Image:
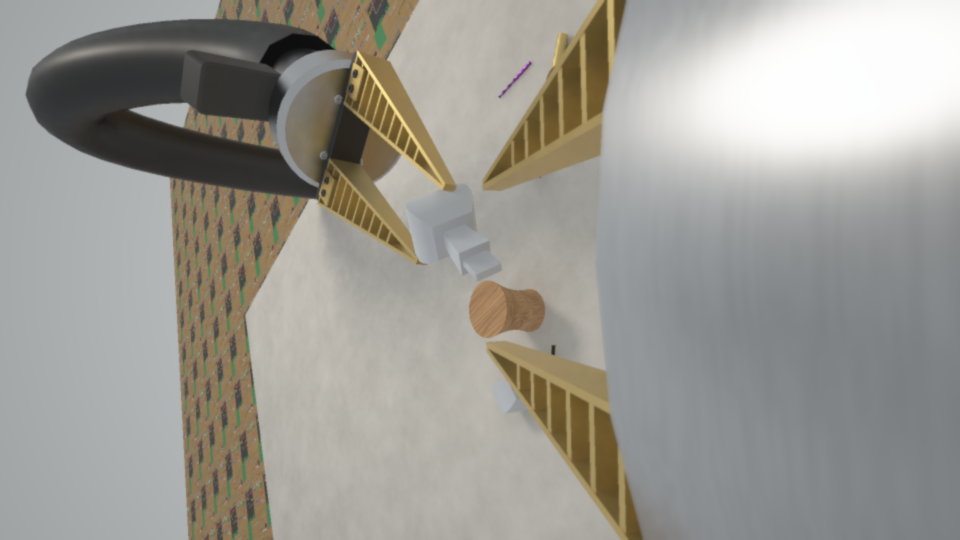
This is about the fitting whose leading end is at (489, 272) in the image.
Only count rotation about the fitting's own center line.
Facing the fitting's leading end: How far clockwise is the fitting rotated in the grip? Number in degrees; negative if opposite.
-31

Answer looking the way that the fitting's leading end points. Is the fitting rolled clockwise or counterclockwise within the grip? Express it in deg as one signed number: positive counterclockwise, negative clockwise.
-31

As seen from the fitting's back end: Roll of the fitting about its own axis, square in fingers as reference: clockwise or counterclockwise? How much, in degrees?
31° clockwise
